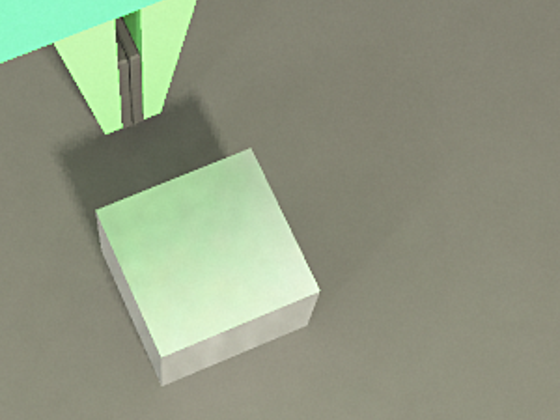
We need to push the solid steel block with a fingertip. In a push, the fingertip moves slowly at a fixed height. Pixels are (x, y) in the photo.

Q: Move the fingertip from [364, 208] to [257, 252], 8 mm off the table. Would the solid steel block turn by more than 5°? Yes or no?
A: No

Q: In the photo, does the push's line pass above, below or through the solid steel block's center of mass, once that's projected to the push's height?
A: Through it

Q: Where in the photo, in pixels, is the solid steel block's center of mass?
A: [205, 270]
